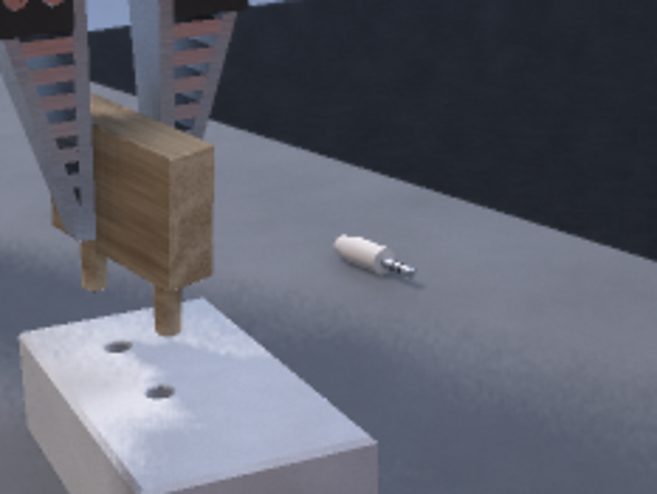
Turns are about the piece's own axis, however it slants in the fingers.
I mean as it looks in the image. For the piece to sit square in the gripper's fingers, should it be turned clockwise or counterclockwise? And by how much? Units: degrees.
Clockwise, 18.1 deg
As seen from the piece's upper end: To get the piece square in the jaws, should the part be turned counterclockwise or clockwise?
Clockwise
